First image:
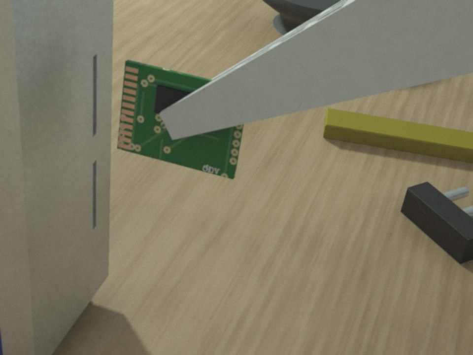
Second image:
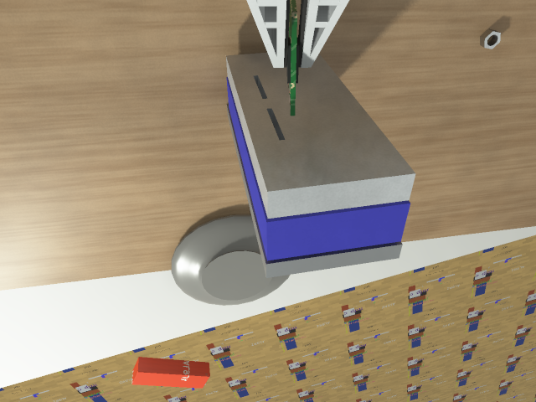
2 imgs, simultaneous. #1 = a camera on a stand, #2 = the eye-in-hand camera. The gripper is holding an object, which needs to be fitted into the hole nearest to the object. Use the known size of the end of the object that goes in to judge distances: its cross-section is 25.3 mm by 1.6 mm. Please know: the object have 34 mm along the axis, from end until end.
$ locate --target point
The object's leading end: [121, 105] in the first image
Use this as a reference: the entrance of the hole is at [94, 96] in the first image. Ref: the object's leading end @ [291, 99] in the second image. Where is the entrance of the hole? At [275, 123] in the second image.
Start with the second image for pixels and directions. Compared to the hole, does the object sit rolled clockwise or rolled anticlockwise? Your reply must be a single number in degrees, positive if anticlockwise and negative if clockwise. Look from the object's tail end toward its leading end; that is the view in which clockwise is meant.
-11
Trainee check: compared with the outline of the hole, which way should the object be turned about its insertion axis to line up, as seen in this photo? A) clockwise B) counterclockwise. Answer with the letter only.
B
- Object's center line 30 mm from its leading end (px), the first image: [226, 131]
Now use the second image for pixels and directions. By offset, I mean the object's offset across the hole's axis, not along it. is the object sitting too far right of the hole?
yes
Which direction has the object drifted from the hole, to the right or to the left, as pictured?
It has drifted to the right.
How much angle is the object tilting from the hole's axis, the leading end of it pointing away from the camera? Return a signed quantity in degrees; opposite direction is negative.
1
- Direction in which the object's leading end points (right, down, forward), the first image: [-0.95, -0.25, 0.20]
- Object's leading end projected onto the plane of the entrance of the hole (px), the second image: [290, 125]
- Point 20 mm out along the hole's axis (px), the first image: [160, 114]
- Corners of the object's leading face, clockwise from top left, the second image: [288, 84], [292, 84], [295, 116], [290, 116]
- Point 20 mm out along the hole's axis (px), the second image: [275, 73]
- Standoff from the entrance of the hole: 11 mm
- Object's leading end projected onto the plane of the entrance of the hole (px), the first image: [85, 94]
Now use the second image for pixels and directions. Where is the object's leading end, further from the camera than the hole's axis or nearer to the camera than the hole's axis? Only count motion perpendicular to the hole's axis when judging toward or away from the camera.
Nearer
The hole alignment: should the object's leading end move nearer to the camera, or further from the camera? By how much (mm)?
Further, 2 mm
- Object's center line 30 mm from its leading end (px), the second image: [293, 13]
